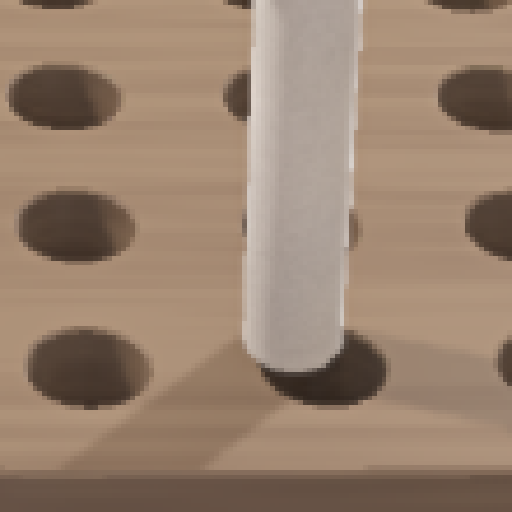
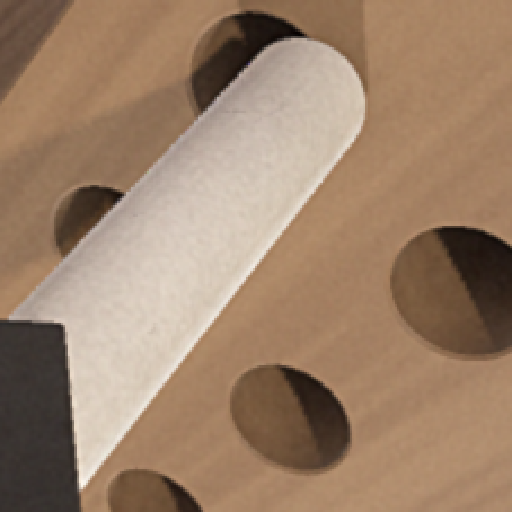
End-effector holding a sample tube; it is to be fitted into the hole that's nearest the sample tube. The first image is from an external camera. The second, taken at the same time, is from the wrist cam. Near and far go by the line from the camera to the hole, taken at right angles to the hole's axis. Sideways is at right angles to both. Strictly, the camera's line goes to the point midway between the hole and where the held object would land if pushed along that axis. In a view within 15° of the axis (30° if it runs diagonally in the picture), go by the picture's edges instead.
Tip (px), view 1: (292, 344)
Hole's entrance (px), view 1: (324, 366)
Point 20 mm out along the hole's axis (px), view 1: (338, 233)
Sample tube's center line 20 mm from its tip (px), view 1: (298, 211)
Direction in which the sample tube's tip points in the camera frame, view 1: [-0.02, 0.71, 0.70]
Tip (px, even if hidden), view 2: (307, 96)
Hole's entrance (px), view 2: (257, 89)
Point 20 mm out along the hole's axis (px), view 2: (167, 187)
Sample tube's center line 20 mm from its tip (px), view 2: (224, 192)
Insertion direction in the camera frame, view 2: [0.50, -0.63, 0.59]
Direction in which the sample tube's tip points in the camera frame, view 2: [0.48, -0.62, 0.62]
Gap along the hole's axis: 0 mm
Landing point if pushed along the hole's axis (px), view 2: (309, 94)
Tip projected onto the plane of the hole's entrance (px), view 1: (292, 346)
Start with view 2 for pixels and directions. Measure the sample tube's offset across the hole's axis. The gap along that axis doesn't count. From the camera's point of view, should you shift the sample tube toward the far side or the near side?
The far side
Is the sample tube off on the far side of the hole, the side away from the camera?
No
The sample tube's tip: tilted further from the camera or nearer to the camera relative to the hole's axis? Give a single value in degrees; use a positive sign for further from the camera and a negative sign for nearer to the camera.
2
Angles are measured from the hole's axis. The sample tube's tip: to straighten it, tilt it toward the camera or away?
Toward, by 2°.
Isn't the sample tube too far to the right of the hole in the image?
Yes
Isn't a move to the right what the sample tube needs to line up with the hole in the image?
No
